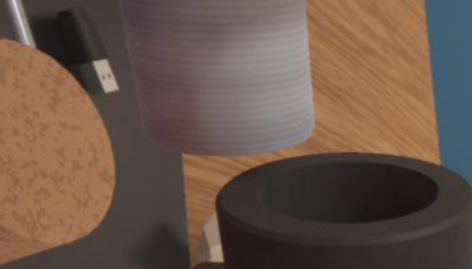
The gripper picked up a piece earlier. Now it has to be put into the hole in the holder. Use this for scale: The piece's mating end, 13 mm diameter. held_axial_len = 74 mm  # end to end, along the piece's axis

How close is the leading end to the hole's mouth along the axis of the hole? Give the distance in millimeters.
3 mm

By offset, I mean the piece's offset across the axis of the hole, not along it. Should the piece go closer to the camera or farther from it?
Closer

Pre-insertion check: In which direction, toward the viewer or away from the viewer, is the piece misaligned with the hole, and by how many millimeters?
Away from the viewer, 6 mm

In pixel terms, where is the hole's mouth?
[350, 189]

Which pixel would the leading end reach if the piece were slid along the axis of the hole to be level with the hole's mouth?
[237, 169]

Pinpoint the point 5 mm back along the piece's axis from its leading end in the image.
[224, 70]

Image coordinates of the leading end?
[232, 133]

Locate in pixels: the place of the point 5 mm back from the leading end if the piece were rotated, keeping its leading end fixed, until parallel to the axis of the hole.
[224, 70]

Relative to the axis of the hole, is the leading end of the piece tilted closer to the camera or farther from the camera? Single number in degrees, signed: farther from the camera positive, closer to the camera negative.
0

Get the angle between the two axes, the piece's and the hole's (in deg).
0 degrees
